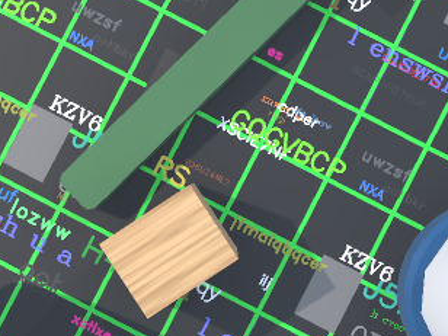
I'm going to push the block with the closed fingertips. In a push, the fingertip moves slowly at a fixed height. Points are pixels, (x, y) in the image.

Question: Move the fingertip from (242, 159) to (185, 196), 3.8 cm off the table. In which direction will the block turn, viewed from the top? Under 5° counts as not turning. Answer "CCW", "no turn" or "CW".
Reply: CCW
